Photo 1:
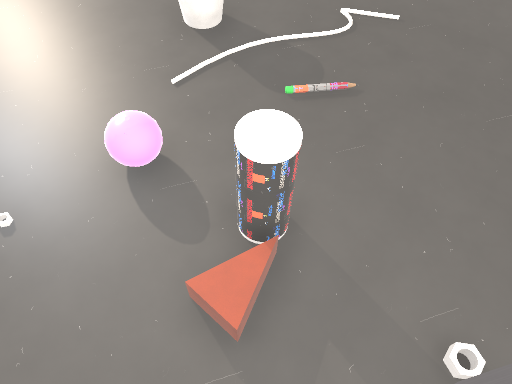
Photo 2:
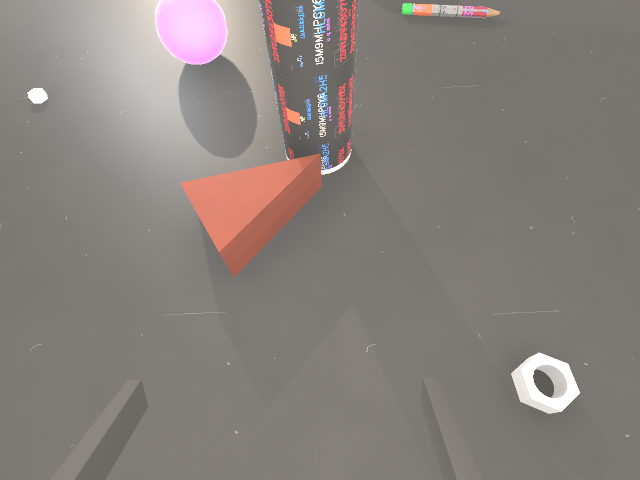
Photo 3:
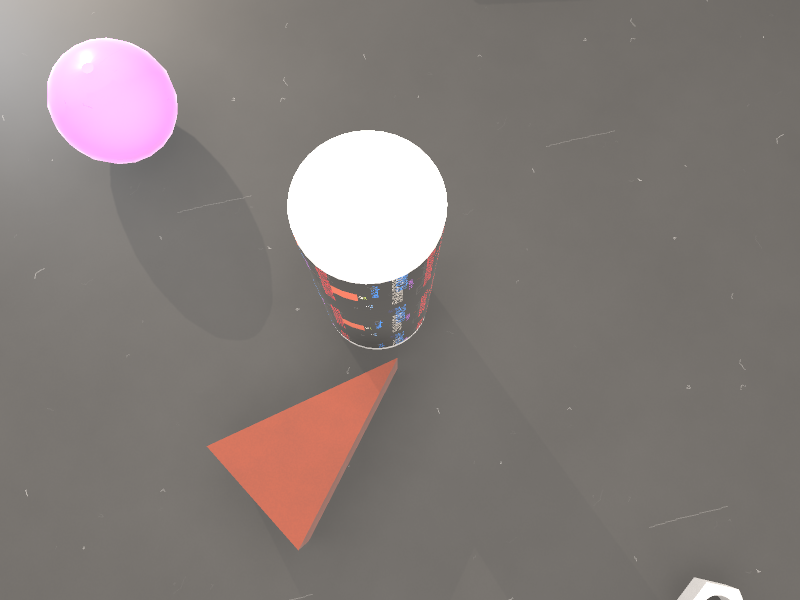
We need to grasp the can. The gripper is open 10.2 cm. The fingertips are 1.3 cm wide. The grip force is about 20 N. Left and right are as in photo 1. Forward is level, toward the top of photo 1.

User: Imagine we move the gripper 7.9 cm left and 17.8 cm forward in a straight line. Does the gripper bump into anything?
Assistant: Yes.
